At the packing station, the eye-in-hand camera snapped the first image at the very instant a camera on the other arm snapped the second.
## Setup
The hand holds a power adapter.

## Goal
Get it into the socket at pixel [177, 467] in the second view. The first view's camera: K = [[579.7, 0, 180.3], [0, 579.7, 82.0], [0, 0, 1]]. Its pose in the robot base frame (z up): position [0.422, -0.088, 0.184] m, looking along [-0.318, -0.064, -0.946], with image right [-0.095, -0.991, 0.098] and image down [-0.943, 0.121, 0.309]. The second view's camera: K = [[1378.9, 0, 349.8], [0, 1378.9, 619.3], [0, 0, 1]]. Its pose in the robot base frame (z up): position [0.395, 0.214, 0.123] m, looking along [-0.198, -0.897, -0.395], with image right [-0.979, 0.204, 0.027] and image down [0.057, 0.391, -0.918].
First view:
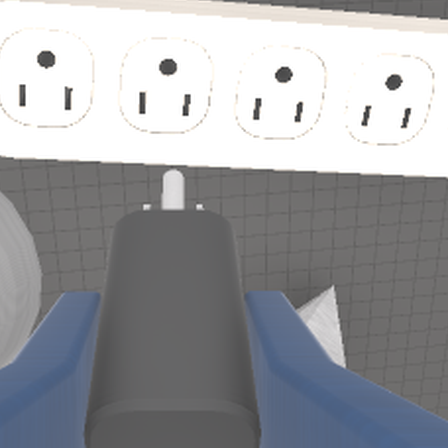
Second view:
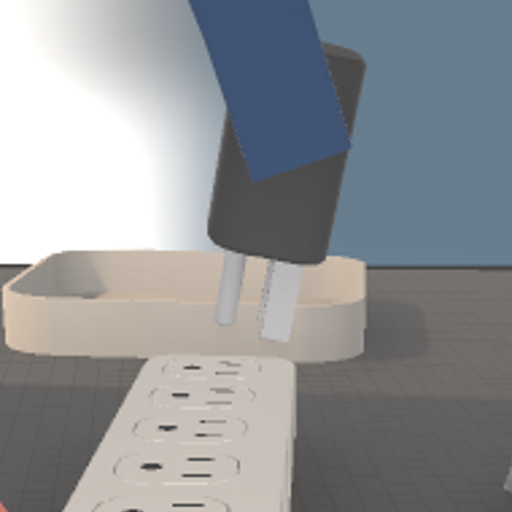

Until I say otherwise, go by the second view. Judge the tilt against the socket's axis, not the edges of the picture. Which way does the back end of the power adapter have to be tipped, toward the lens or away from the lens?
Away from the lens
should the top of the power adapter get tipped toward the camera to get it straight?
no
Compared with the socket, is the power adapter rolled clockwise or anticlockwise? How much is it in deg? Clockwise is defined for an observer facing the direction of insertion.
6° anticlockwise
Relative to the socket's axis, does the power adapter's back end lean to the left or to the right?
Right
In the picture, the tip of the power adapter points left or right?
left
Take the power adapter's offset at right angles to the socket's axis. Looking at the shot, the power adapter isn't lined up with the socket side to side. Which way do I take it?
Left
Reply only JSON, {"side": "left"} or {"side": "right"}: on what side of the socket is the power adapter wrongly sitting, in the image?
{"side": "right"}
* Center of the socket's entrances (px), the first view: (166,87)
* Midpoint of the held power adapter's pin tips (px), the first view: (173,196)
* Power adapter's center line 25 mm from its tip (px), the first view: (173,276)
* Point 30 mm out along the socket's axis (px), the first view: (175,127)
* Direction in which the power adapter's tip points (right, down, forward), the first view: [-0.01, -0.48, 0.88]
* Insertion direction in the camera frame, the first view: [-0.10, -0.31, 0.95]
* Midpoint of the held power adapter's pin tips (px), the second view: (249,327)
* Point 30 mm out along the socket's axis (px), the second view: (174,337)
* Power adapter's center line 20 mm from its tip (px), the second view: (266,238)
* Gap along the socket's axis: 32 mm
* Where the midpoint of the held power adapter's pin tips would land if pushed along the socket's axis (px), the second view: (250,467)
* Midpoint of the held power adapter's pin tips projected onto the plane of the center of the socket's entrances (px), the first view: (163,141)
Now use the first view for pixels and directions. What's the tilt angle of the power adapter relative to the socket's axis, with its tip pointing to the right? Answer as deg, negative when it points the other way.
7
